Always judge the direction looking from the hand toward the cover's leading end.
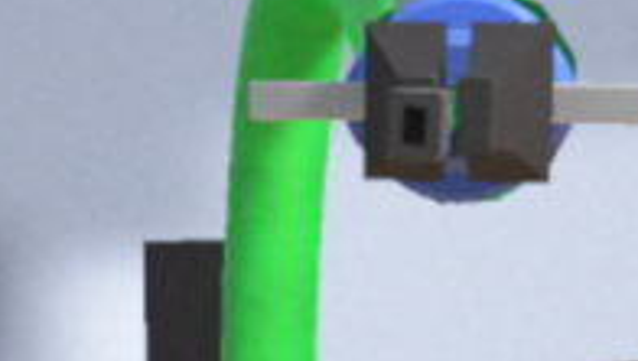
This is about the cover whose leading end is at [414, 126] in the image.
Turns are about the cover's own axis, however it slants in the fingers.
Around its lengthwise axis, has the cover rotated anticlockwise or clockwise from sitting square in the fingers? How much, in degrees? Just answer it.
2° anticlockwise
